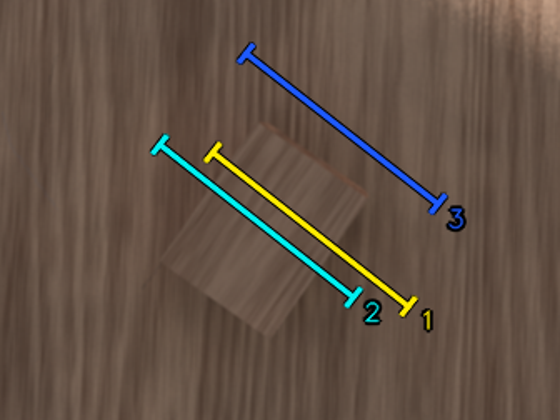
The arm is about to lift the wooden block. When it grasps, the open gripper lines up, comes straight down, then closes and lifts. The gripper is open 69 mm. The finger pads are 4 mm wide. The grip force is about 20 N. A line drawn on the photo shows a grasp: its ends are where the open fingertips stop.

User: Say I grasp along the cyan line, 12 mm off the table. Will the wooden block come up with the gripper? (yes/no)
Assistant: yes
